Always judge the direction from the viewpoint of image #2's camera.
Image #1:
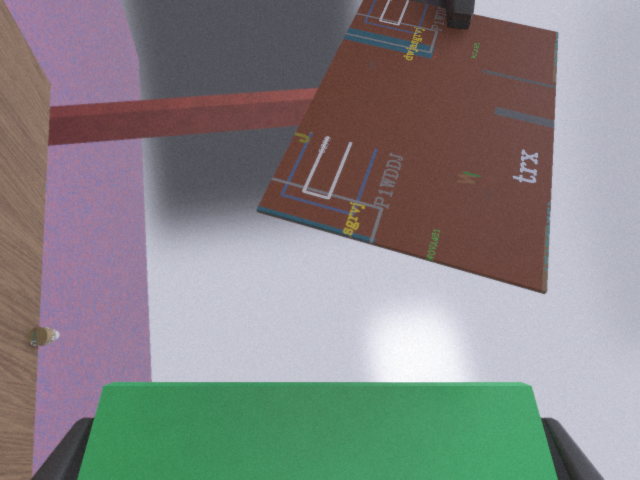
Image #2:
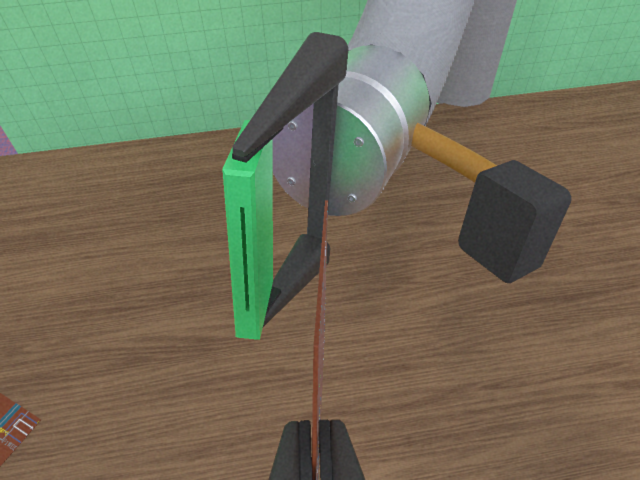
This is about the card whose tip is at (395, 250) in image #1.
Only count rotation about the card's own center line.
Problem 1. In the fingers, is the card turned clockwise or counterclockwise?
Clockwise

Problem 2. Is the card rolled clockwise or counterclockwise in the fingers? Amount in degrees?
Clockwise, 2°

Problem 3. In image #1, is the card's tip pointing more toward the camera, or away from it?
Toward
